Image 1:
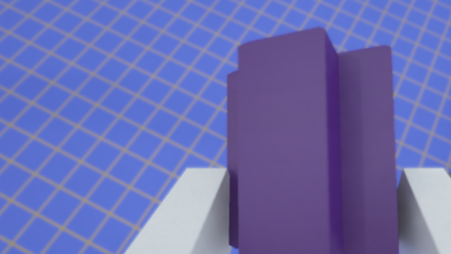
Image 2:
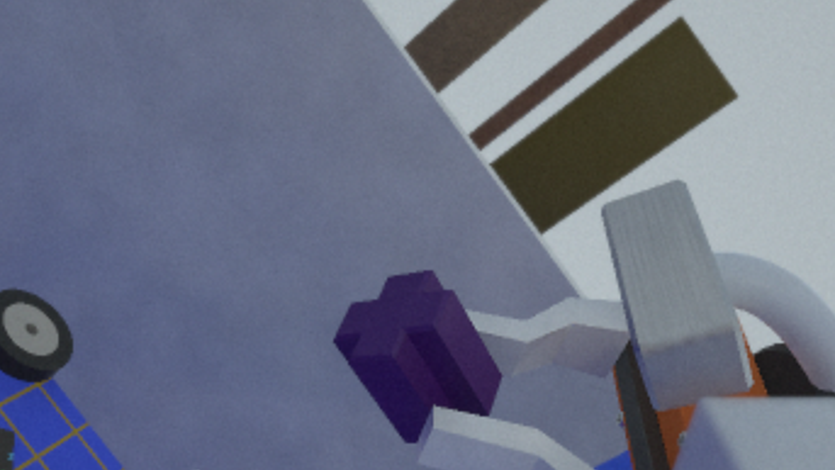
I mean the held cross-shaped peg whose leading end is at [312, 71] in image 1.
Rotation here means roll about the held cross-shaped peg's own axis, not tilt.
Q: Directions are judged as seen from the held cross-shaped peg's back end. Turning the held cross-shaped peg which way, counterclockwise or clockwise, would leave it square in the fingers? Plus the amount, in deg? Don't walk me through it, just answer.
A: 18 deg clockwise
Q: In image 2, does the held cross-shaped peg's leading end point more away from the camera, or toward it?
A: toward
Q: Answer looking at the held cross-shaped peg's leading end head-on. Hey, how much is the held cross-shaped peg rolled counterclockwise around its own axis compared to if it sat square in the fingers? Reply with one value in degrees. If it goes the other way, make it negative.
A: -18
